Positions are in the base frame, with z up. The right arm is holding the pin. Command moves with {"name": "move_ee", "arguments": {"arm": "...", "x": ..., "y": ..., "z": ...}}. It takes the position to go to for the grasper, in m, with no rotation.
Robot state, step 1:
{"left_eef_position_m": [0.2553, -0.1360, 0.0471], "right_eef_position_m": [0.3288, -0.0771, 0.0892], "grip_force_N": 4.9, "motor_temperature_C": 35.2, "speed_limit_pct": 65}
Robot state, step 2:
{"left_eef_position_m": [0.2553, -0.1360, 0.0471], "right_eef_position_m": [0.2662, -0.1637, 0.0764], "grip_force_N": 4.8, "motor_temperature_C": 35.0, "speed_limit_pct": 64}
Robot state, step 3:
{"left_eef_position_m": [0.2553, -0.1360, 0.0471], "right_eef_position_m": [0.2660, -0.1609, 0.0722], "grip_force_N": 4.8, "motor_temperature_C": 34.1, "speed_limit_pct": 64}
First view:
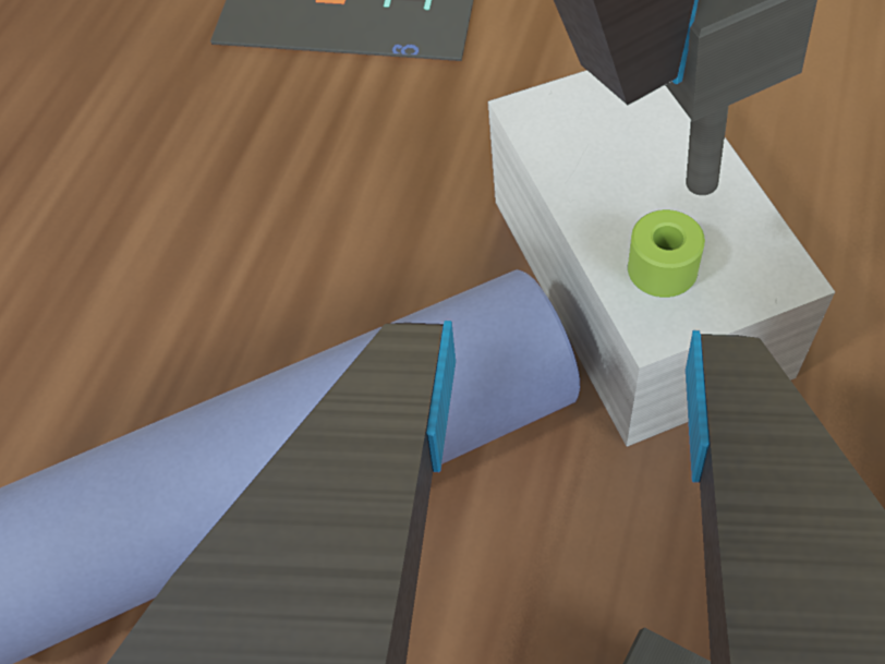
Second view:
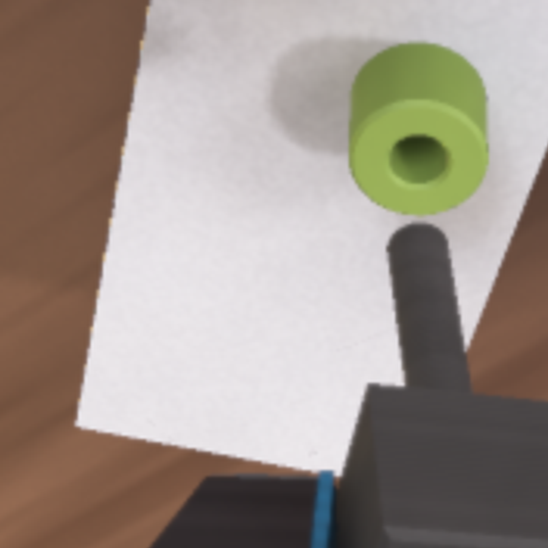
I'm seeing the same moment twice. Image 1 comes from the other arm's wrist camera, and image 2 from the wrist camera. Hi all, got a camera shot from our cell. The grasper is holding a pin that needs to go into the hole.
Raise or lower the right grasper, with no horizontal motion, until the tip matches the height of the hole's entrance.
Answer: {"name": "move_ee", "arguments": {"arm": "right", "x": 0.2660, "y": -0.1609, "z": 0.0578}}

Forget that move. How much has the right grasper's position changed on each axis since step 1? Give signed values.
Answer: [-0.0628, -0.0838, -0.0170]
